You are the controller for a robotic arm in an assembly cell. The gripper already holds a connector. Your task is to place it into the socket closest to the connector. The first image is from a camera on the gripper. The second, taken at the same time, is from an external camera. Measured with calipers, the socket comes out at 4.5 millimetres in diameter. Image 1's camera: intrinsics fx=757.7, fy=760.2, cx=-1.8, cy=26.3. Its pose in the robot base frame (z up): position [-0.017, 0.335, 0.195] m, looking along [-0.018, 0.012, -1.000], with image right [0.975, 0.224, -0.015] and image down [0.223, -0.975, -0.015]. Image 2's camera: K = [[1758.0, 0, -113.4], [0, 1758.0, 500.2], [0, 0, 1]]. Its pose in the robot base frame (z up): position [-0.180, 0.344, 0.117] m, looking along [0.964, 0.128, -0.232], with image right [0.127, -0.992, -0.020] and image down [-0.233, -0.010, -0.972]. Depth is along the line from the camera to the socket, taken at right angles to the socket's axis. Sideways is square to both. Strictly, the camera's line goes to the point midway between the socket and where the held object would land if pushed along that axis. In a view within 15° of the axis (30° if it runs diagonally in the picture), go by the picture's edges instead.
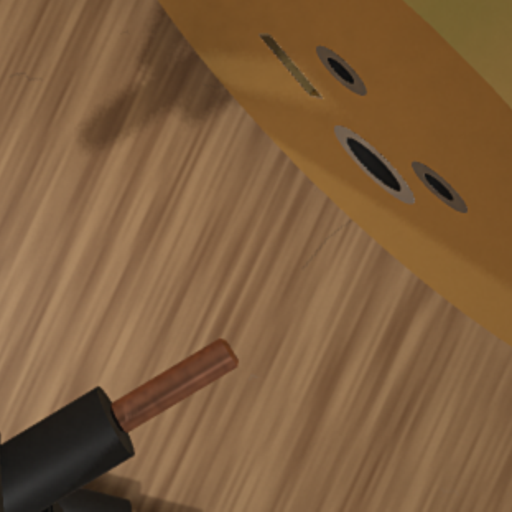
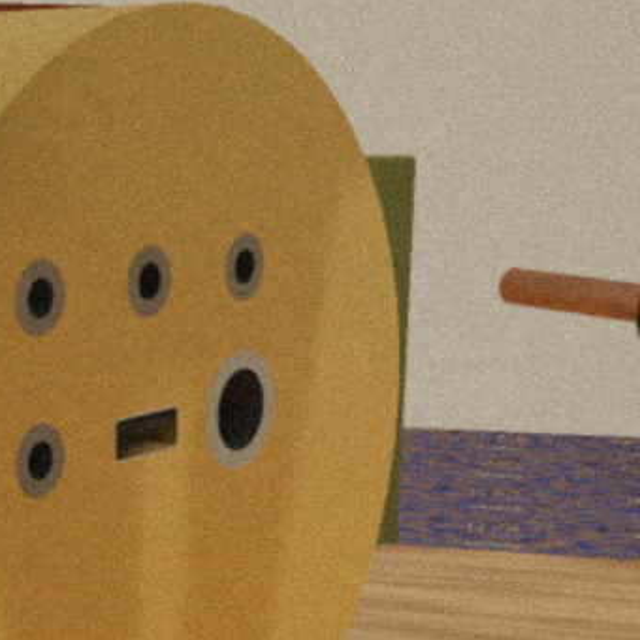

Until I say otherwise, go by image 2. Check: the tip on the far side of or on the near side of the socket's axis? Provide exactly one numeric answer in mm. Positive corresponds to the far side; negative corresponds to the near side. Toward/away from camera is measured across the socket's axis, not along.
-0.9

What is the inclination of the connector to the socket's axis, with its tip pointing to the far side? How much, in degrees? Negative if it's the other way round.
7

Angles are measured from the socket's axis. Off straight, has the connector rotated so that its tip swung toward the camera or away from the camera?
Away from the camera

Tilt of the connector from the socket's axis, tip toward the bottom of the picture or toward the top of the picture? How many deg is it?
4 degrees up

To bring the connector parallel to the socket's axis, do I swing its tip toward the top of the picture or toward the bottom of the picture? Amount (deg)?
4 degrees down
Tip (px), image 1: [232, 350]
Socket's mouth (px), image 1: [438, 186]
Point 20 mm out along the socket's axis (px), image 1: [321, 284]
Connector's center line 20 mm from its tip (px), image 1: [102, 427]
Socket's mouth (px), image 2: [244, 266]
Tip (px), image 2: [506, 285]
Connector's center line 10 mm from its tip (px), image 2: [589, 296]
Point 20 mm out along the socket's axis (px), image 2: [391, 276]
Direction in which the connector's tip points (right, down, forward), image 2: [-0.61, -0.22, 0.76]
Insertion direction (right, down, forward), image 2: [-0.71, -0.15, 0.69]
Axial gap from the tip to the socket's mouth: 34.5 mm
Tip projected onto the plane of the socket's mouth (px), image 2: [240, 266]
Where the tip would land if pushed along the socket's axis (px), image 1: [434, 181]

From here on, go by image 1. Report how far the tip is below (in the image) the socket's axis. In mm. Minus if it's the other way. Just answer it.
-0.8

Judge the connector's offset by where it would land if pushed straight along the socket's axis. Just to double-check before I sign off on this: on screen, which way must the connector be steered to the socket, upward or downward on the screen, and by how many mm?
Downward, 0.8 mm
